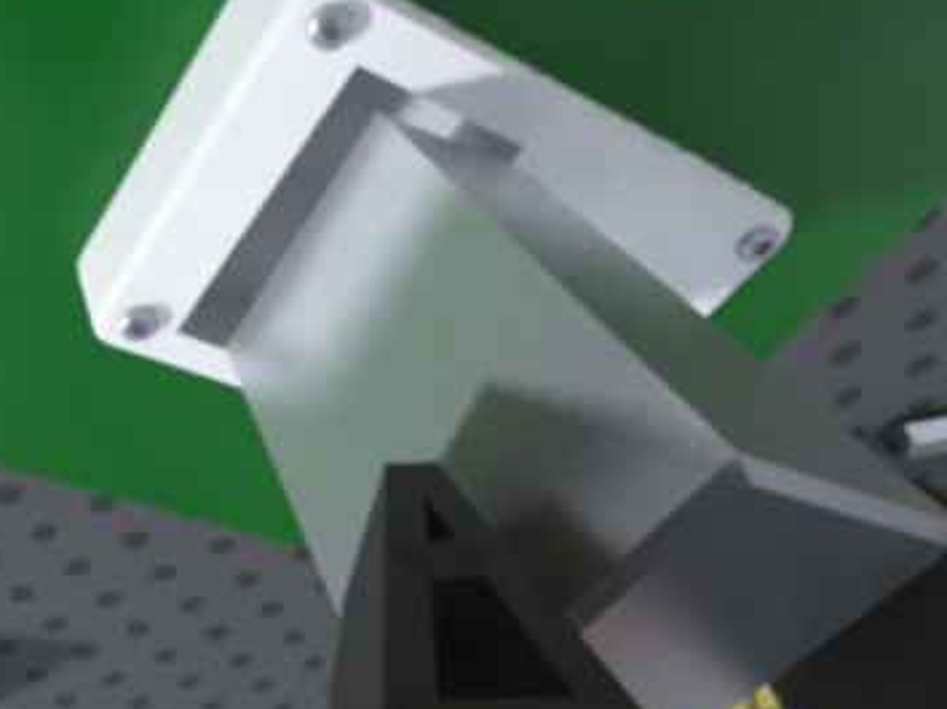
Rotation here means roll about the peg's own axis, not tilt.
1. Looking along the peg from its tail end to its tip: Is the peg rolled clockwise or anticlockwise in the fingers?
Clockwise

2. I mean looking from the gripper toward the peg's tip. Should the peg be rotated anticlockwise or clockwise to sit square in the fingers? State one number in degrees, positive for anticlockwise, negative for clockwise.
22

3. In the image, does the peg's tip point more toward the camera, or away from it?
Away
